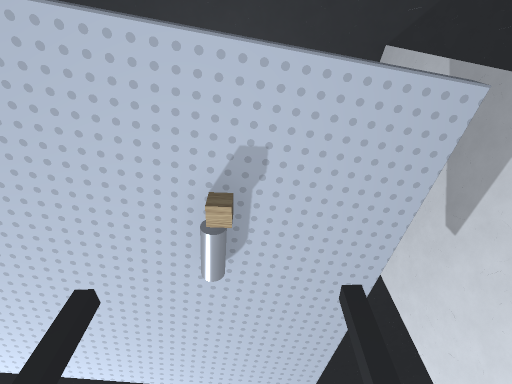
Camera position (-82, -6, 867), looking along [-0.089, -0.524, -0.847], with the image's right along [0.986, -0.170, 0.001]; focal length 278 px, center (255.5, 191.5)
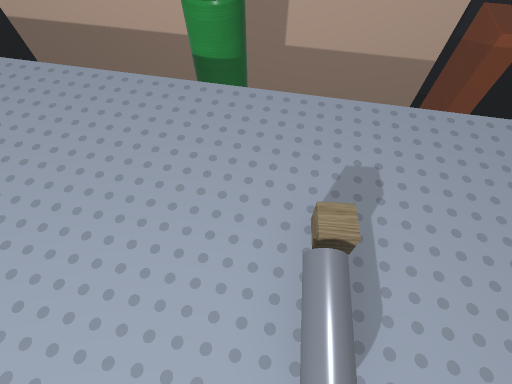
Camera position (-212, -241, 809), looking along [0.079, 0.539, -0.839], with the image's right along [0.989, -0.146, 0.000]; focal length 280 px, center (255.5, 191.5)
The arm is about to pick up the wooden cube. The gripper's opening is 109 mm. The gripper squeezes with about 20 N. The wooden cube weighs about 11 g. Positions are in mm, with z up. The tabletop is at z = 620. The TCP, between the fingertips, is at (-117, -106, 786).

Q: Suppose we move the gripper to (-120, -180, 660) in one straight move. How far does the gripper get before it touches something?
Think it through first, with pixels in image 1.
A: Path of the gripper's tip: (218, 293) to (247, 233)
Height above the table: 166 mm to 40 mm
Nothing is in the way.
Answer: All the way
